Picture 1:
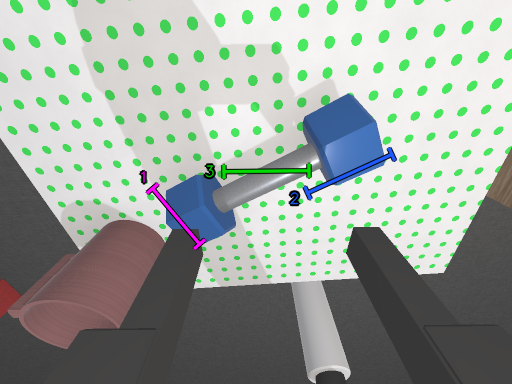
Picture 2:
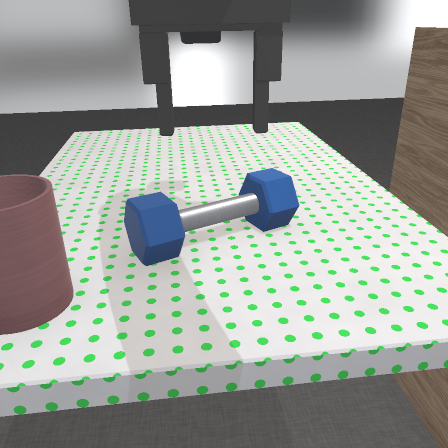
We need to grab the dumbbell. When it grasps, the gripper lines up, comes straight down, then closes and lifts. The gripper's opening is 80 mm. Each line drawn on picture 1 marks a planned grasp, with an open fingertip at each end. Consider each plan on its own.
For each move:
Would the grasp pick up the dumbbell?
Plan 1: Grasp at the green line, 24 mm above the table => No.
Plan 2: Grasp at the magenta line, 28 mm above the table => No.
